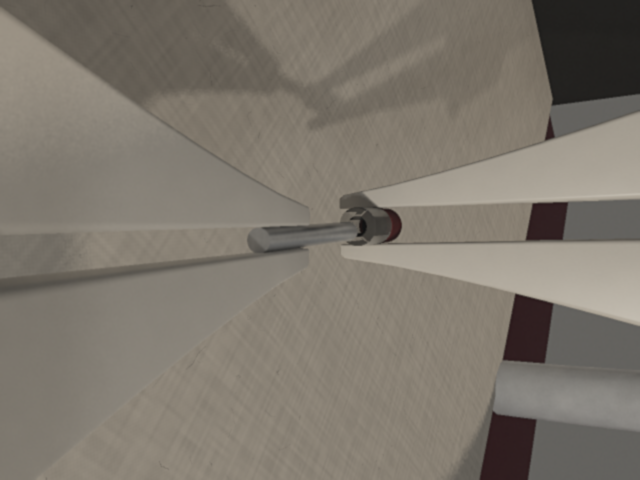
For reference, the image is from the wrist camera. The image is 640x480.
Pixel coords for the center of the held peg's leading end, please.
(348, 231)
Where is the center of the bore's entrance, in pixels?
(356, 226)
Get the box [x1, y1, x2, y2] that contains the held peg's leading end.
[340, 221, 357, 240]
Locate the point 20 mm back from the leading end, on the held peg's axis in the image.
(317, 234)
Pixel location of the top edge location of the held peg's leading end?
(348, 221)
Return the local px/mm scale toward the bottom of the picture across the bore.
3.7
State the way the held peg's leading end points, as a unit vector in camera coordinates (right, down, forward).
[0.38, -0.04, 0.92]
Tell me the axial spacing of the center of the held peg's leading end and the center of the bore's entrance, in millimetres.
5.3
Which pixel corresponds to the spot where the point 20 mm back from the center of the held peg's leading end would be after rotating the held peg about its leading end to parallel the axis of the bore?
(318, 232)
